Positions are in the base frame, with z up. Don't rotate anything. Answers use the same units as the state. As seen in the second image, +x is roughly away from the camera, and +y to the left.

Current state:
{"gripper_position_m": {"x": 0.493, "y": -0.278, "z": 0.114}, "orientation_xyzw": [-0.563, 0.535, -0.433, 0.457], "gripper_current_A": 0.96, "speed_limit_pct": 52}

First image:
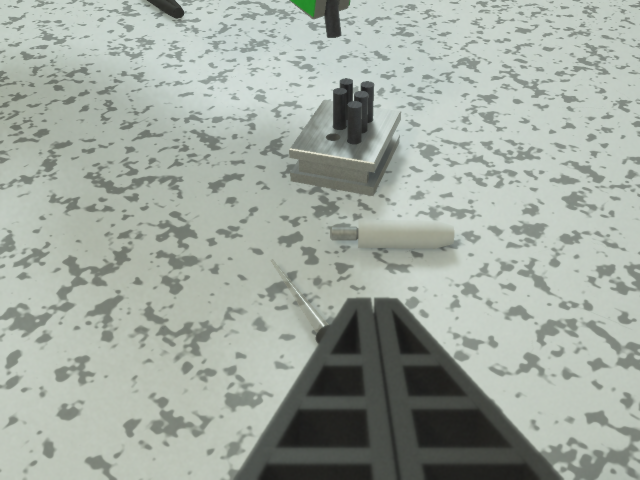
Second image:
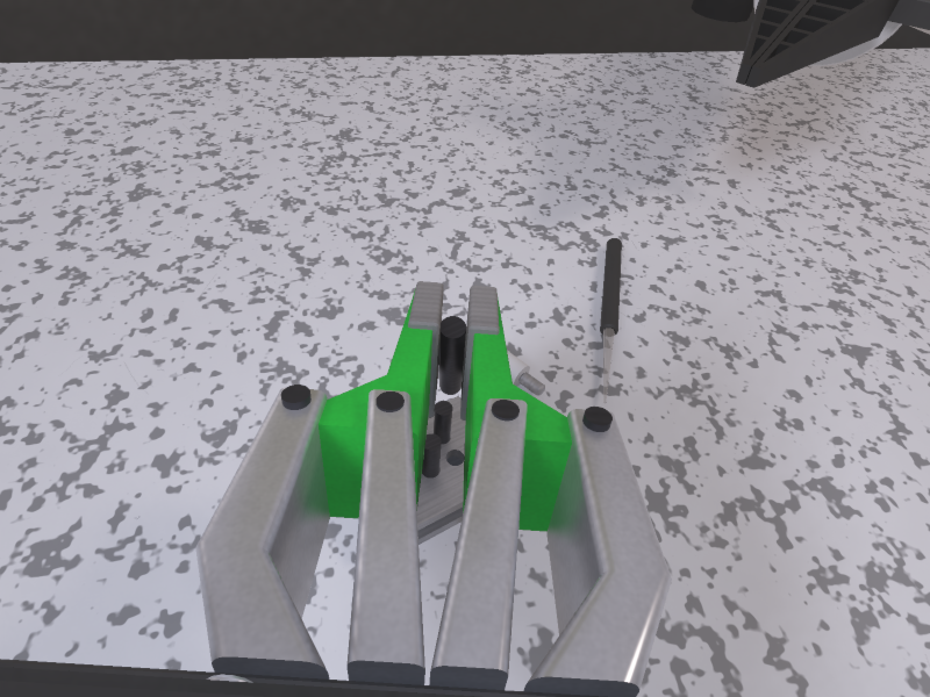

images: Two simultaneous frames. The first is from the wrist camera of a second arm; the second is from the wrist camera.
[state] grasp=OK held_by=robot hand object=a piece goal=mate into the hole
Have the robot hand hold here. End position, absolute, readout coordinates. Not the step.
{"x": 0.493, "y": -0.278, "z": 0.114}
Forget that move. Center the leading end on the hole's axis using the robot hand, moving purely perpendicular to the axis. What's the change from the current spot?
{"x": 0.004, "y": -0.003, "z": 0.000}
